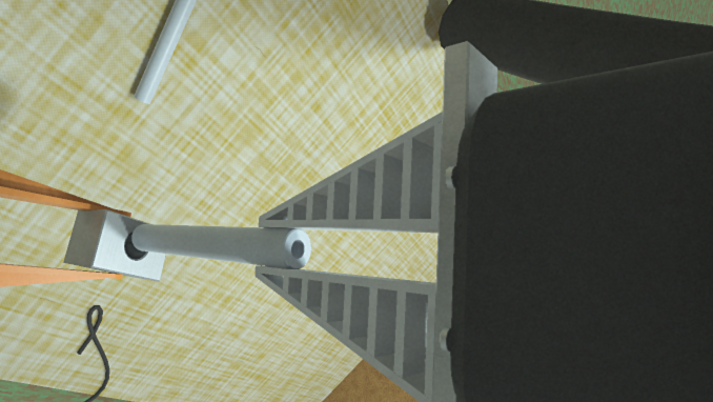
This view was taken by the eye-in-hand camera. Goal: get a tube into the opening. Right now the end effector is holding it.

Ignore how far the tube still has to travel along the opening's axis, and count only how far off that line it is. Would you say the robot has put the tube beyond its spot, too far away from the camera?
Yes

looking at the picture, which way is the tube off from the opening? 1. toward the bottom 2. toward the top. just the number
2

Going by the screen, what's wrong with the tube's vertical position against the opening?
It's high

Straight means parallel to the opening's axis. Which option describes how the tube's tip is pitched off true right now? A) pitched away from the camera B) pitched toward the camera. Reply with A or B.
A

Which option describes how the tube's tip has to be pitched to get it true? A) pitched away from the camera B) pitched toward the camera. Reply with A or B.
B
